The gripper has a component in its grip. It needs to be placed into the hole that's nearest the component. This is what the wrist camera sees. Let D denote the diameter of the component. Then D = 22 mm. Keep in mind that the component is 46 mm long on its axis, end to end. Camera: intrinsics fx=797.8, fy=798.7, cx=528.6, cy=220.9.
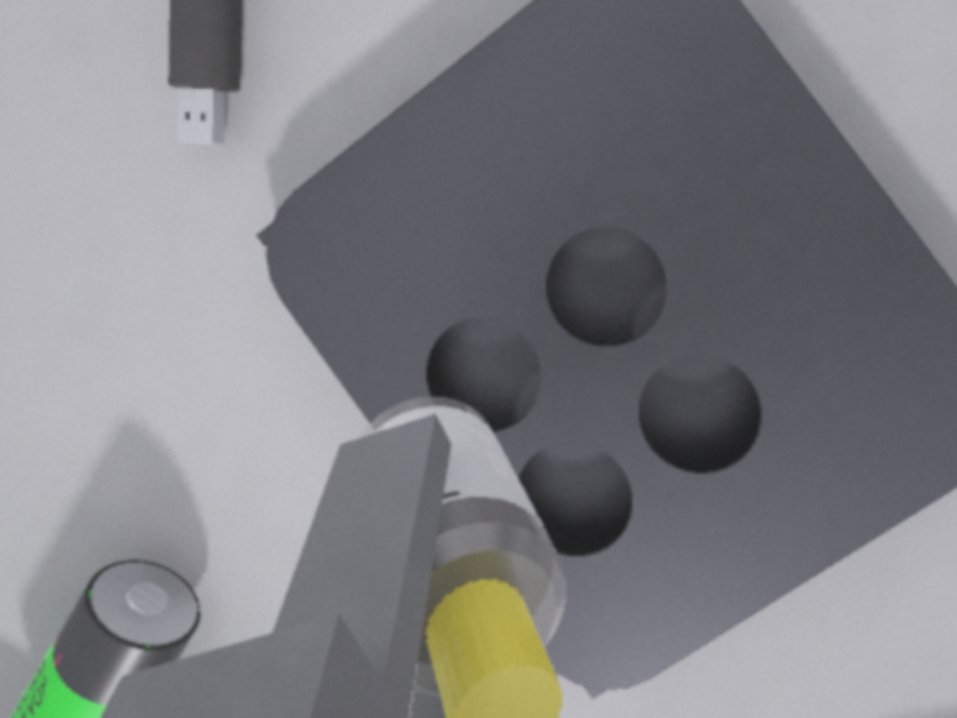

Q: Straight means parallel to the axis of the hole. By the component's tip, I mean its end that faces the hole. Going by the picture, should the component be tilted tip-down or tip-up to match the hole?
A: tip-down

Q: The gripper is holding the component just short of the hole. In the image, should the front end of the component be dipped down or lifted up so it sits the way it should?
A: down

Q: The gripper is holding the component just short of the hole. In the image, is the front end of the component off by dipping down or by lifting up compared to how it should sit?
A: up

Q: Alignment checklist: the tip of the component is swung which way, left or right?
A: left

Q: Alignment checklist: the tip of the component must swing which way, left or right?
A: right
